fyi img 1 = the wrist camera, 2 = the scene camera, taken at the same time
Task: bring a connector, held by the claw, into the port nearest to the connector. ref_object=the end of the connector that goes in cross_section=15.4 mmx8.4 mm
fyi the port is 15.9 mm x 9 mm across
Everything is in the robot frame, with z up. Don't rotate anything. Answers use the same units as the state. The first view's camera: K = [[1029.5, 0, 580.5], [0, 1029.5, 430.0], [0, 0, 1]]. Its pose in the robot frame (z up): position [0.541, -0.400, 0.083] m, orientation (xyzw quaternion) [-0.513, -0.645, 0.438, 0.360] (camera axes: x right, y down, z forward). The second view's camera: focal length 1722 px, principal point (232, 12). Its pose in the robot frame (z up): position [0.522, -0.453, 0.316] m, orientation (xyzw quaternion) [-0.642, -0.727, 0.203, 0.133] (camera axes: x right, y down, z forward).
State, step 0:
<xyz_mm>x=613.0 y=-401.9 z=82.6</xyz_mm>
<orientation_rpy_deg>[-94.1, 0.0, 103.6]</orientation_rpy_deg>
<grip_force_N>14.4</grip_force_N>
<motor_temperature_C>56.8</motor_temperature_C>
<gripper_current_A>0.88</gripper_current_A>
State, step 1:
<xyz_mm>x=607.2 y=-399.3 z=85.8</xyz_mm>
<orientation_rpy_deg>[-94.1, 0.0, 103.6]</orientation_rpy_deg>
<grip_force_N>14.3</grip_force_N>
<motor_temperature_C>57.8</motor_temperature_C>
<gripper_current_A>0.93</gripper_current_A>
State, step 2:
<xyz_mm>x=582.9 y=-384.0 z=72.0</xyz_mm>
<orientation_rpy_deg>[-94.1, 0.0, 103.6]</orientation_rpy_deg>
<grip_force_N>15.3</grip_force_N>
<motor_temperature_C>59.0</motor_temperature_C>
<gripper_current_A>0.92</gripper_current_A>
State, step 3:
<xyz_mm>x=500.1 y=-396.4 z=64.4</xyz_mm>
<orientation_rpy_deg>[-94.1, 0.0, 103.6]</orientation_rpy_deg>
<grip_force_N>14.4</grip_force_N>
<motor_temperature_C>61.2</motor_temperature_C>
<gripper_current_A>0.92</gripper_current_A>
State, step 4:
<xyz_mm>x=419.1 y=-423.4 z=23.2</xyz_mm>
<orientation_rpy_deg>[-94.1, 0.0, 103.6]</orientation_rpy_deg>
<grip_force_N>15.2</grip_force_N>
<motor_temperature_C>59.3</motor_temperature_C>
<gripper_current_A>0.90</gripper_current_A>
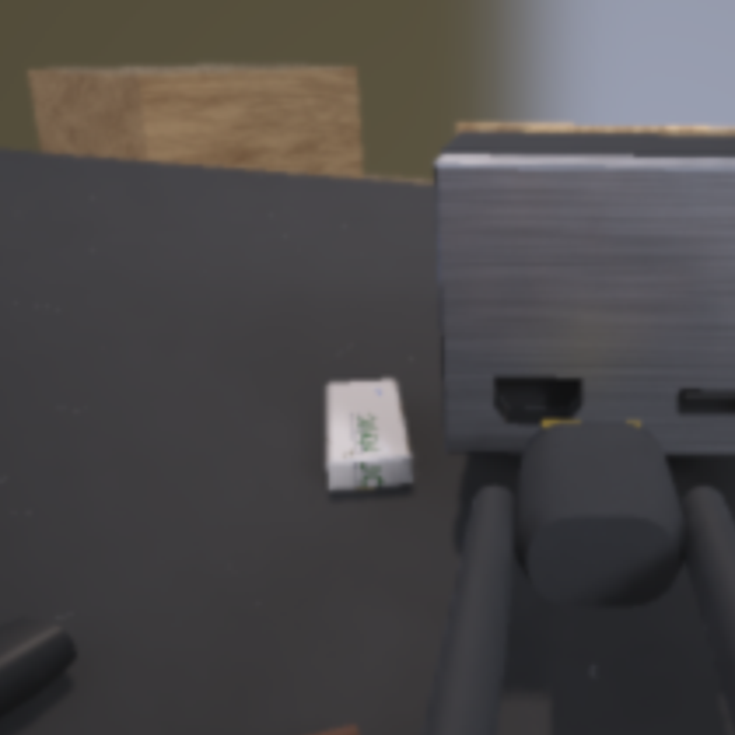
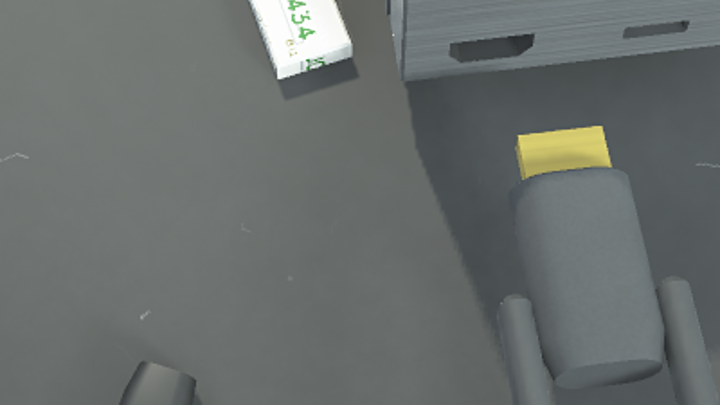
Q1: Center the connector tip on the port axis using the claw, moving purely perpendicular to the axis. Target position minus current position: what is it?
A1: x=2.1 y=-8.7 z=0.6
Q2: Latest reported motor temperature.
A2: 59.3 C
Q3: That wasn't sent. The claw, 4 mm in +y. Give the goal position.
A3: x=419.1 y=-419.4 z=23.2
